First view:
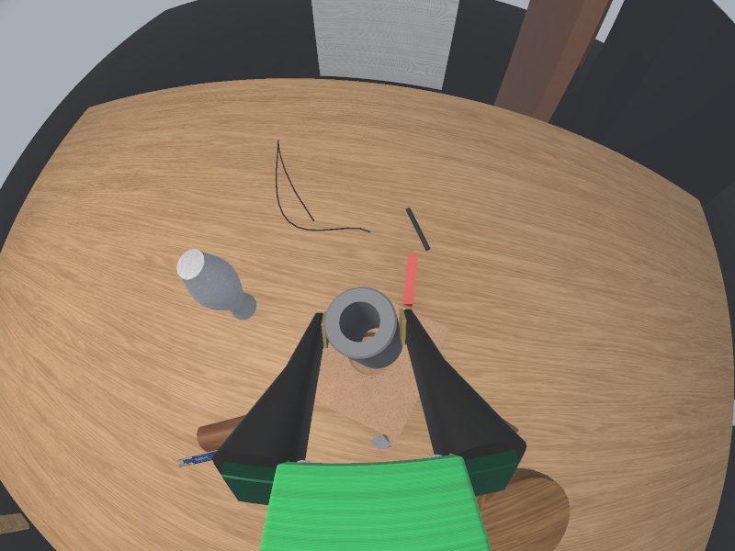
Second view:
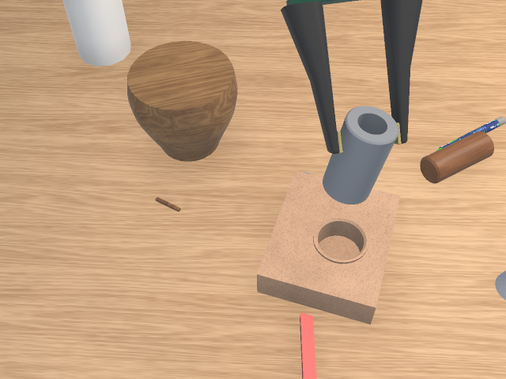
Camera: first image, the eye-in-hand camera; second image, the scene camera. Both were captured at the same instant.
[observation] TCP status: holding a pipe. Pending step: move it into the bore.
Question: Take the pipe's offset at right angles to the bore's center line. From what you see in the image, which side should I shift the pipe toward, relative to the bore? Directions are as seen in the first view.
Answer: The left

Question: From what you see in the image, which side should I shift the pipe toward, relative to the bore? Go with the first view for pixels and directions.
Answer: The left

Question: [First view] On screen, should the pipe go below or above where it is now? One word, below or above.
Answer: above

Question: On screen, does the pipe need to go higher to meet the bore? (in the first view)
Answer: Yes

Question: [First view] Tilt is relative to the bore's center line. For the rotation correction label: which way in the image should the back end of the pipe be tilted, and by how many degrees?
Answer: Right, 9°

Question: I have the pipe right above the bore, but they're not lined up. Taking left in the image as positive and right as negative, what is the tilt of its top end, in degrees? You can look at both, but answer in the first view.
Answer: 9°
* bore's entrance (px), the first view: [370, 352]
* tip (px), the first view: [376, 342]
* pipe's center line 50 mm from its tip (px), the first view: [365, 328]
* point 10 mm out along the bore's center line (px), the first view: [371, 351]
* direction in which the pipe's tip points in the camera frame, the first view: [0.16, 0.37, 0.92]
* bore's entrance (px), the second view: [341, 238]
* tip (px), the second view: [346, 185]
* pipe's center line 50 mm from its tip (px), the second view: [364, 142]
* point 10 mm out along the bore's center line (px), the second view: [342, 232]
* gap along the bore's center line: 0.0752 m
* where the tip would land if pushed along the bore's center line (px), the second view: [337, 237]
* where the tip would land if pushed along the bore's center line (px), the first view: [374, 354]

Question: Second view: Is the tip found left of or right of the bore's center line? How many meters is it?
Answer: left, 0.0038 m
